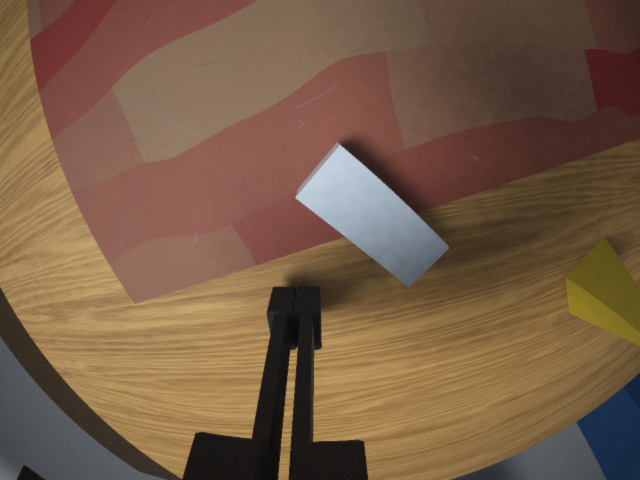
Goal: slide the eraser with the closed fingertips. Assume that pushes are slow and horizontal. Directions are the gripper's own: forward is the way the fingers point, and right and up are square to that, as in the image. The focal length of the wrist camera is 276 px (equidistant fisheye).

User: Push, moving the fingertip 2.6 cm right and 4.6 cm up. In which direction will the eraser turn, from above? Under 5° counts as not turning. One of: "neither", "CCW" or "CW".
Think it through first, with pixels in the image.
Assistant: The push goes from (297, 305) to (370, 187).
In the image, it goes mostly up.
The center of mass is at (376, 218).
The push's line passes left of the center of mass.
Pushing up, left of the center of mass, turns it clockwise.
Answer: CW

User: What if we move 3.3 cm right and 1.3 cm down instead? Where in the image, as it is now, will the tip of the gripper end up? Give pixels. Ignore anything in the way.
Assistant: (378, 327)

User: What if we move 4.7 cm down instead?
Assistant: (304, 377)
